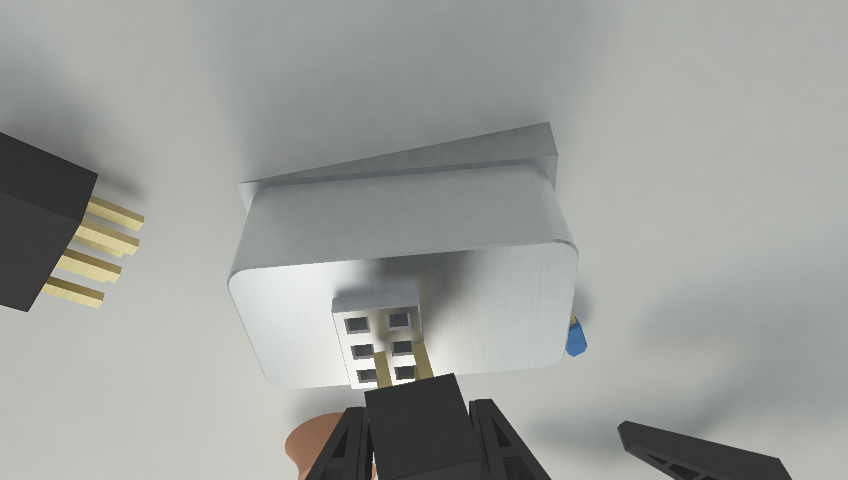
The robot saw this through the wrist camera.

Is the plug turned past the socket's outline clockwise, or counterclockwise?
clockwise
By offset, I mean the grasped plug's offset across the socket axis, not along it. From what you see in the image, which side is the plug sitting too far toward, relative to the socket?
The right
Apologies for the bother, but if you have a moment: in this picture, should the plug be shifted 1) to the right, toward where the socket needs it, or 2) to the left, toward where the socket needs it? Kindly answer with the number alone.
2
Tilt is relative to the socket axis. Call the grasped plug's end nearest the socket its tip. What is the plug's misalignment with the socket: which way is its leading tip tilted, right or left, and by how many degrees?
Left, 10 degrees
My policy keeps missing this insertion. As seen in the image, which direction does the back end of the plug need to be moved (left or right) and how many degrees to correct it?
Left, 10 degrees
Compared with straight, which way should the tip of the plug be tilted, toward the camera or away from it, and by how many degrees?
Toward the camera, 2°
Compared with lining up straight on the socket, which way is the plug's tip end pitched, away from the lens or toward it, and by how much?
Away from the lens, 2°
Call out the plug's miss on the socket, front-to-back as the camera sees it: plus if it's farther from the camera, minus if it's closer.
+10.8 mm
